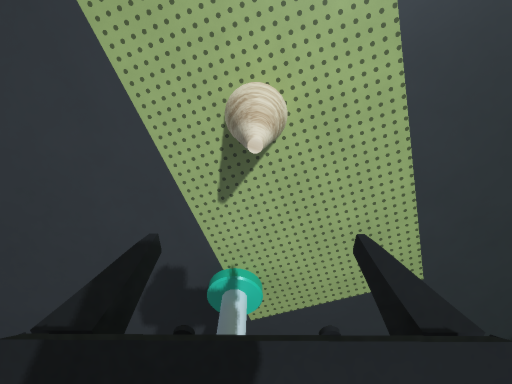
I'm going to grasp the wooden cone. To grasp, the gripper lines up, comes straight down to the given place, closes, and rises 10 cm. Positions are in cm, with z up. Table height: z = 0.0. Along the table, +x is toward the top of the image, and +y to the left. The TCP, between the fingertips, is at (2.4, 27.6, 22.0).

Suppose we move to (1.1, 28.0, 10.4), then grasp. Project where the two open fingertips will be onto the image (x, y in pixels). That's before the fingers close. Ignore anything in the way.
(202, 171) and (302, 171)

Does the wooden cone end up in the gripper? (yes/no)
no

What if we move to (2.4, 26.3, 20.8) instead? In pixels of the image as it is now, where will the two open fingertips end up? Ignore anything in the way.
(193, 227) and (372, 228)

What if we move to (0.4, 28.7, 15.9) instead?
(178, 211) and (304, 211)

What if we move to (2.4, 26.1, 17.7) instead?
(208, 197) and (354, 197)

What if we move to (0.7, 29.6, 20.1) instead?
(141, 246) and (300, 247)

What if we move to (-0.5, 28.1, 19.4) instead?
(174, 254) and (322, 255)

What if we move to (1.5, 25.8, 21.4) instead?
(204, 250) and (383, 251)

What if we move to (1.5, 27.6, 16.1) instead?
(192, 199) and (322, 199)

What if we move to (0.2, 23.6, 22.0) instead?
(250, 279) and (429, 280)
